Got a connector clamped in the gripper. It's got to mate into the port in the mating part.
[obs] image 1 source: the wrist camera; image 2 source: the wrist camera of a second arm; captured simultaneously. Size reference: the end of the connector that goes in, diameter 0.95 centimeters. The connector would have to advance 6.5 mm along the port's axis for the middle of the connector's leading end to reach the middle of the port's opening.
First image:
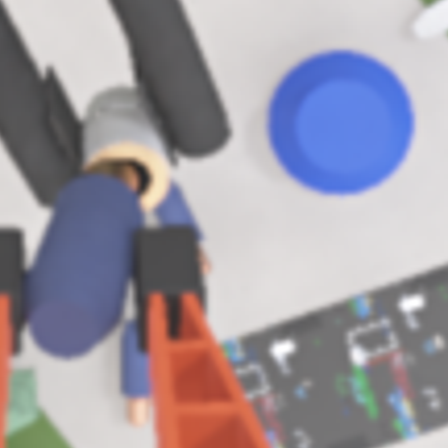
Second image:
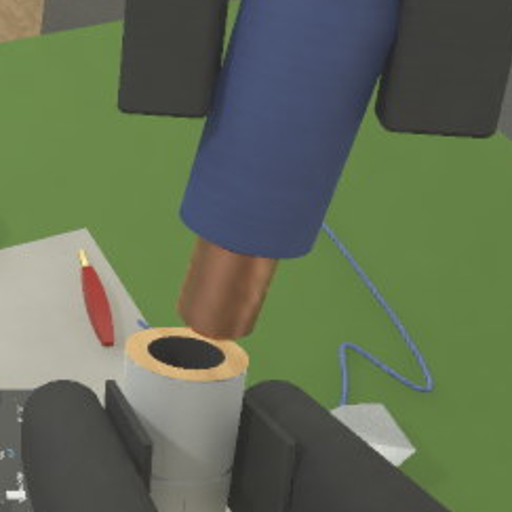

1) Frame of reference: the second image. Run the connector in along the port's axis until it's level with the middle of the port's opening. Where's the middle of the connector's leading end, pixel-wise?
(205, 372)

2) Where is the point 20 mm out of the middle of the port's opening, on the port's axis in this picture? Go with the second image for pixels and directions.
(202, 210)

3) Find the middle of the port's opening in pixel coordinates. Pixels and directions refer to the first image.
(126, 180)

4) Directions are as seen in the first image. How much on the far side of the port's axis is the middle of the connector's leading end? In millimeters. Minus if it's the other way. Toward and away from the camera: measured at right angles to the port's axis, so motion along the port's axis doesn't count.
-5.0

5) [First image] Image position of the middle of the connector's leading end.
(111, 177)

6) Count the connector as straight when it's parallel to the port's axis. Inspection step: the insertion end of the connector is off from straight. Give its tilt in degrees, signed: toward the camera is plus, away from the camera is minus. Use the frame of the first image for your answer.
-6°

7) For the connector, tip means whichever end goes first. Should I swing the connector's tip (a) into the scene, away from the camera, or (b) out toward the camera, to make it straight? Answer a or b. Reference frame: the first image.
b

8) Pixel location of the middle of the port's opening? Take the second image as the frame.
(185, 352)

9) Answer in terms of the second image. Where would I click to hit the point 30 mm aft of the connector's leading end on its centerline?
(289, 96)

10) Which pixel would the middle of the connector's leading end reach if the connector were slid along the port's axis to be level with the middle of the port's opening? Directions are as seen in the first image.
(110, 158)

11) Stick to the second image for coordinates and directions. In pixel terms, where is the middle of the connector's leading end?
(211, 325)

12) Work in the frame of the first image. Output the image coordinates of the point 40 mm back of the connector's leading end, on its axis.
(72, 302)

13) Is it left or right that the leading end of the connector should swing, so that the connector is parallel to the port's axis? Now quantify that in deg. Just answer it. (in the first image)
left, 9 degrees

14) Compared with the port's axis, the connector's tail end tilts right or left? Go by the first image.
left

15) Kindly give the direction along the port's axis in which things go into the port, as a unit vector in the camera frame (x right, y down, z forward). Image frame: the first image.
[-0.07, -0.50, 0.86]
